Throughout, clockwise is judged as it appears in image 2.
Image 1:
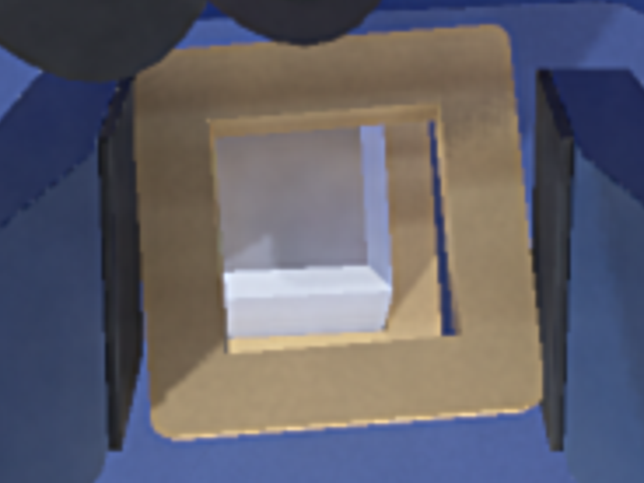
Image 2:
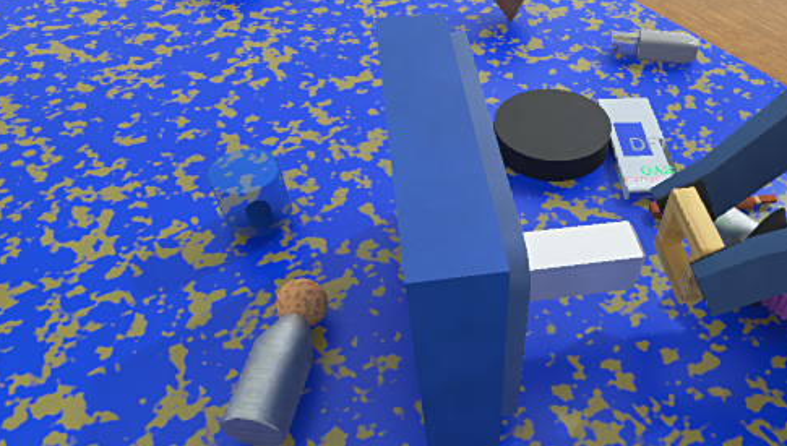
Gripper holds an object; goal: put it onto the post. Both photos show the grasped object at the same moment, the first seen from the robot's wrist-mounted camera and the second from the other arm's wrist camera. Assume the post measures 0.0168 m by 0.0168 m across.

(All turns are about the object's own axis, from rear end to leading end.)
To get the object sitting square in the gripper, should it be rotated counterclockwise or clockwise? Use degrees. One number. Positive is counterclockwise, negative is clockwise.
5
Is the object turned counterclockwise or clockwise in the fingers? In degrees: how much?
5° clockwise
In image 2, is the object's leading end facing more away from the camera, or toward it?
toward
